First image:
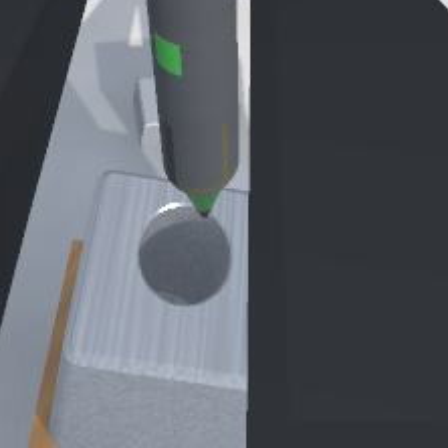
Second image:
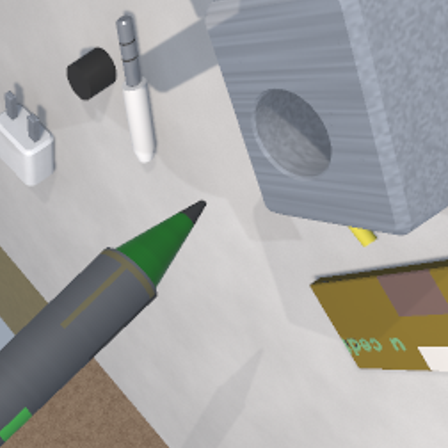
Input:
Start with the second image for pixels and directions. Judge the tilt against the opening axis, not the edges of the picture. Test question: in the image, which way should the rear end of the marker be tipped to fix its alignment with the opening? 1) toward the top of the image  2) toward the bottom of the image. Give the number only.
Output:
1

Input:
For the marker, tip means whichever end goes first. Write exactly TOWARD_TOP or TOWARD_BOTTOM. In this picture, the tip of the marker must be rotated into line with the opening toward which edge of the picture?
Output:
TOWARD_BOTTOM

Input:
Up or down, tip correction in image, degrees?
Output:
Down 10.1°

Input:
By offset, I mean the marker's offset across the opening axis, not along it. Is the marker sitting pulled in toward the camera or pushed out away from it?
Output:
Pulled in toward the camera, 4.5 mm.

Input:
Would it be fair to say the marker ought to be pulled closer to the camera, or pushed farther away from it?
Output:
pushed

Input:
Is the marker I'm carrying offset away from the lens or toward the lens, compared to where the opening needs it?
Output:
It's offset toward the lens.

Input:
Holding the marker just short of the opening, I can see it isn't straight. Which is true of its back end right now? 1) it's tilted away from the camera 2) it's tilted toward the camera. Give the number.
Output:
1

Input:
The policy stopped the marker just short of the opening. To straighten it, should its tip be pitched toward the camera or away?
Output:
Its tip should be pitched away from the camera.
